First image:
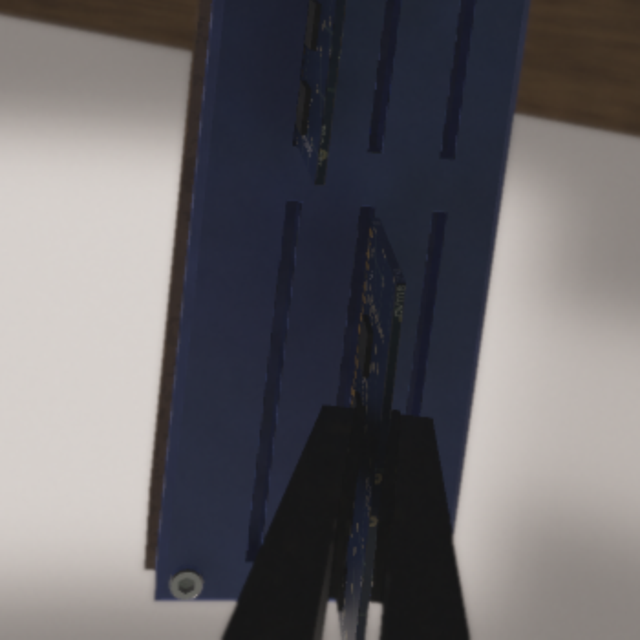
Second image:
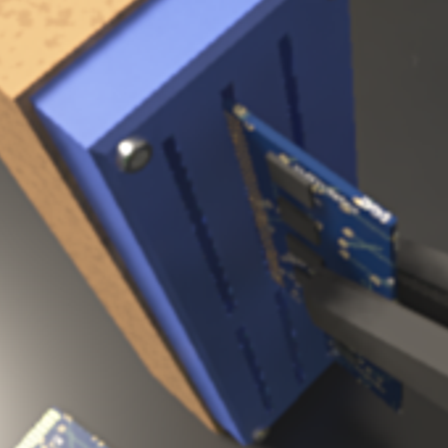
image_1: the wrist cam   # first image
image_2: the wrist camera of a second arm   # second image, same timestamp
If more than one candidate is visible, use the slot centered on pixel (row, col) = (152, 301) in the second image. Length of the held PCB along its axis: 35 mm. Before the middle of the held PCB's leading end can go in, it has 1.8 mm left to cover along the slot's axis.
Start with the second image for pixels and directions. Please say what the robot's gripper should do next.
Tilt the held PCB's back end 3° down in the image, pivoting on its leading end. Shift the held PCB 0.014 m up in the image and 0.006 m farther from the camera. Then guide it straight in.
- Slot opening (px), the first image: (273, 385)
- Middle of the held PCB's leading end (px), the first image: (355, 398)
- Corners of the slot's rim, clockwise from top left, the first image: (286, 203), (300, 204), (259, 559), (246, 559)
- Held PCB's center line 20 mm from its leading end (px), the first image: (366, 450)
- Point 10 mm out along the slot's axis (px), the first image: (277, 410)
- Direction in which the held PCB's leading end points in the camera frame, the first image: [-0.12, -0.16, 0.98]
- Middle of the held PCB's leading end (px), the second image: (253, 204)
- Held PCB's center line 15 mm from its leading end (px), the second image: (312, 248)
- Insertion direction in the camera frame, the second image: [-0.74, -0.63, 0.25]
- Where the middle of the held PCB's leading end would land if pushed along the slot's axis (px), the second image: (247, 199)
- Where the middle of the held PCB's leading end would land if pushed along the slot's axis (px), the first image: (353, 394)
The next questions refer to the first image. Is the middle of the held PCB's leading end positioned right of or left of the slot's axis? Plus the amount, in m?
0.014 m right
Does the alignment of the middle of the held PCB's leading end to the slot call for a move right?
No
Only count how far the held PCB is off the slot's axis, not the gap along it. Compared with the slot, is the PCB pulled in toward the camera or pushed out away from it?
Pushed out
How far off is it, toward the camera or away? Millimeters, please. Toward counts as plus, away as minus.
-6 mm
